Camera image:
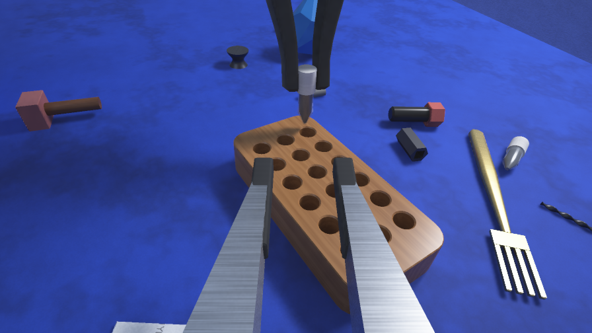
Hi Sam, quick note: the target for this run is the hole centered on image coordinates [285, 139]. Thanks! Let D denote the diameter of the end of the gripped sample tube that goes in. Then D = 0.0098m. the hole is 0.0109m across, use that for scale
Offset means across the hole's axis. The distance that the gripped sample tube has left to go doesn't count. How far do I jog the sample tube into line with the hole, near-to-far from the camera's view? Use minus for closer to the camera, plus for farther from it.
-14.2 mm

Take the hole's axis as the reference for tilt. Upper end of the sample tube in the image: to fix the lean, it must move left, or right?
right

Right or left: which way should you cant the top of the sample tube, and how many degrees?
Right, 2 degrees

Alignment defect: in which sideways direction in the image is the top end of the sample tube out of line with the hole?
Left

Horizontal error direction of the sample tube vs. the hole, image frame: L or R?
R

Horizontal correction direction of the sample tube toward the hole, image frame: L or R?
L

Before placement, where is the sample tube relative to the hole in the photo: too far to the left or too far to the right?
It's too far to the right.
